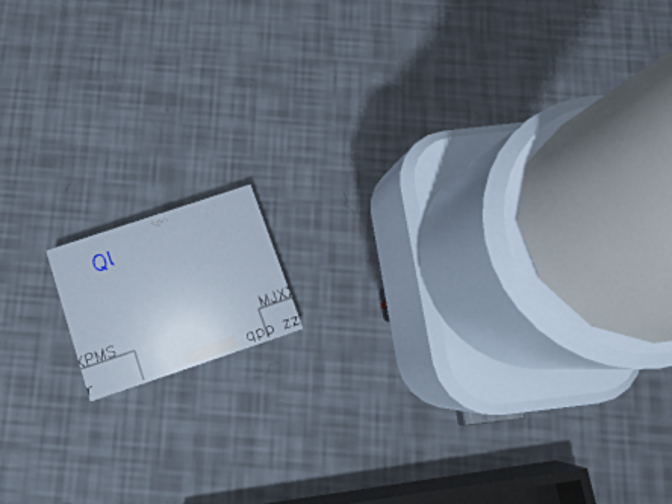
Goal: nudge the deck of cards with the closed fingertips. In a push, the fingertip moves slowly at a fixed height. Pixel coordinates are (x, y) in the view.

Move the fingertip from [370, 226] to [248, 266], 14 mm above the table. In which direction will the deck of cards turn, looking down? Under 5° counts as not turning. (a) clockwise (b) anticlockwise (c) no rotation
c

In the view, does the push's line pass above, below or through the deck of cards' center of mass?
Through it

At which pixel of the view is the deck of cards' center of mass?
[173, 291]

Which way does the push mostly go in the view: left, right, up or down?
left
